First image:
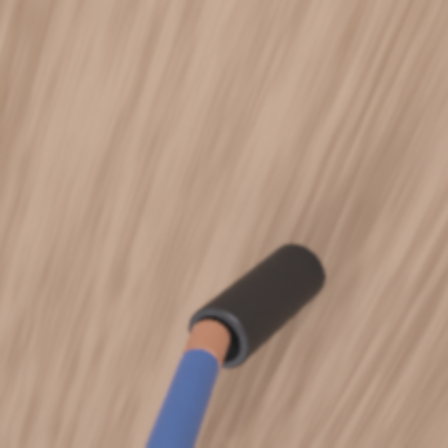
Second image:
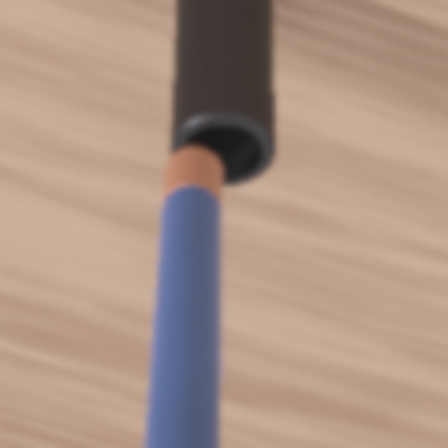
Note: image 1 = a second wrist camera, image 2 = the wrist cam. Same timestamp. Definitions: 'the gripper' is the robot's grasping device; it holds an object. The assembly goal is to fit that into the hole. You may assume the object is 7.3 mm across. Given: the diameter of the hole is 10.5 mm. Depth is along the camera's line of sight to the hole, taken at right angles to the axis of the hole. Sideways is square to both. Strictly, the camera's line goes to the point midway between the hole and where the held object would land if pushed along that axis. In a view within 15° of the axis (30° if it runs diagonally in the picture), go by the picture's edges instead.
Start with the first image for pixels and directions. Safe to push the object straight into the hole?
No. Tilt the object's rear end 15° toward the top of the picture and 15° away from the viewer, pivoting on its leading end. Shift the object 1 mm toward the bottom of the picture and 4 mm away from the viewer. Then guide it straight in.
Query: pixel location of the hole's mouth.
[217, 339]
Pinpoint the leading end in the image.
[210, 334]
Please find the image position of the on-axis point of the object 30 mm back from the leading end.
[179, 420]
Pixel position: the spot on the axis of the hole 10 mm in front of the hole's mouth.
[190, 361]
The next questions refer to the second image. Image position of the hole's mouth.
[223, 153]
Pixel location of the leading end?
[193, 170]
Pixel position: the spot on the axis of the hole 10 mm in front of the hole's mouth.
[222, 210]
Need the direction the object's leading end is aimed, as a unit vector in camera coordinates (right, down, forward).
[0.02, -0.29, 0.96]
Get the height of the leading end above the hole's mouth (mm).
5 mm
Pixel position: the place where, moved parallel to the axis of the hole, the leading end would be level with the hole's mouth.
[194, 143]
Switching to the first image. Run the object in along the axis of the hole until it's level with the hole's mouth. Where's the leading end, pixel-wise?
[223, 324]
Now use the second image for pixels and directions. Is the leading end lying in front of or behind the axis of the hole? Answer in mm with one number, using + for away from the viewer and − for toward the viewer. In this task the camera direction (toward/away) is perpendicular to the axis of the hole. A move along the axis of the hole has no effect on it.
-2
